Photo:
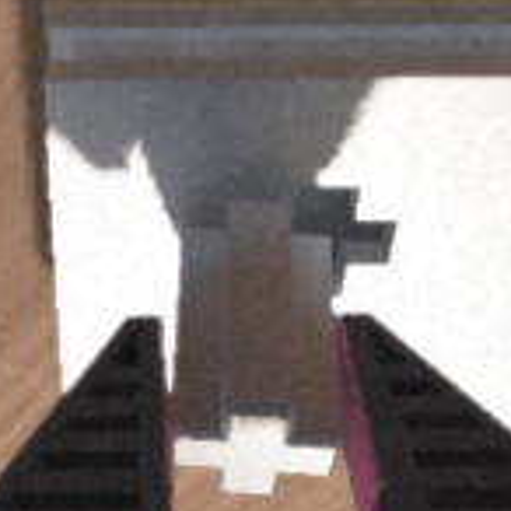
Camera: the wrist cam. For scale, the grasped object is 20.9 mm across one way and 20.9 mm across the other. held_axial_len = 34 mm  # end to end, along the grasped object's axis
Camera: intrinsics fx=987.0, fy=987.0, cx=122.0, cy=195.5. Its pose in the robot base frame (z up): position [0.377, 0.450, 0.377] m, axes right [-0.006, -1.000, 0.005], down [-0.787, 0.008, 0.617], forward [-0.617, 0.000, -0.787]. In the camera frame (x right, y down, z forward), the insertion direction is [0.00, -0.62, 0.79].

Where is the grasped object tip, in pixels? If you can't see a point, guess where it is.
(252, 245)
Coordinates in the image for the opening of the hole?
(321, 243)
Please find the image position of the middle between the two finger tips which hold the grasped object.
(246, 341)
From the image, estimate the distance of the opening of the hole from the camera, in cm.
15.0 cm
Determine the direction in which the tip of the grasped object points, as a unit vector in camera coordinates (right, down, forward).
[0.09, -0.73, 0.67]
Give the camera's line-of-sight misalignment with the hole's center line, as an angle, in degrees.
42°
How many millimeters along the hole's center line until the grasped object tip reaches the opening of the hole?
3.1 mm
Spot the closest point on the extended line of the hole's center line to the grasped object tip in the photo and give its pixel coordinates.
(325, 258)
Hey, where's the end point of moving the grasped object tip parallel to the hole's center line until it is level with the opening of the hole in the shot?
(249, 231)
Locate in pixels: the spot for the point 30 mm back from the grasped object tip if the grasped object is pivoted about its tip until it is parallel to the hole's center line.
(278, 408)
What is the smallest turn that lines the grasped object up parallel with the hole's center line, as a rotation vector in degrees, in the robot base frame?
[5, 9, 0]
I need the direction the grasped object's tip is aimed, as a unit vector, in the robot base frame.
[0.16, -0.09, -0.98]
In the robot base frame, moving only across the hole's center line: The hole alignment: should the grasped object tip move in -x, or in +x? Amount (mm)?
-x, 2.6 mm
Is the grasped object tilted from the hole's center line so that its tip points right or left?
Right
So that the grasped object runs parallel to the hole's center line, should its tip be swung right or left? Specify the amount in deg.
Left, 7°
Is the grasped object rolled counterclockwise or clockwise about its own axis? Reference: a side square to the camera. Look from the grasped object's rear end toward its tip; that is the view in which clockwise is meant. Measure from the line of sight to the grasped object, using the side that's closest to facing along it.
Clockwise
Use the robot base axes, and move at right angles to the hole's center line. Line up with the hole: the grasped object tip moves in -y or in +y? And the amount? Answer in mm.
-y, 10.8 mm
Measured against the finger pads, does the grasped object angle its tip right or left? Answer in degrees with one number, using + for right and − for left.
5
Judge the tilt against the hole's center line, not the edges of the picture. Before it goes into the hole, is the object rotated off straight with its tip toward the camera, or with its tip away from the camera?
It's rotated with its tip toward the camera.
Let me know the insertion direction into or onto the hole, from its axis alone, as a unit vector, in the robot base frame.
[0.00, 0.00, -1.00]
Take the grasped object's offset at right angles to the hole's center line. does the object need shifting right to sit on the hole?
yes
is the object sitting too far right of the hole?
no
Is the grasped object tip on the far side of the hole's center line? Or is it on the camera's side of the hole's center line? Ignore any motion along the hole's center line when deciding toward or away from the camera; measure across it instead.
Camera's side
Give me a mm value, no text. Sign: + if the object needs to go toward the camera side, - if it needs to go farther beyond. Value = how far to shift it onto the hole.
-5.1
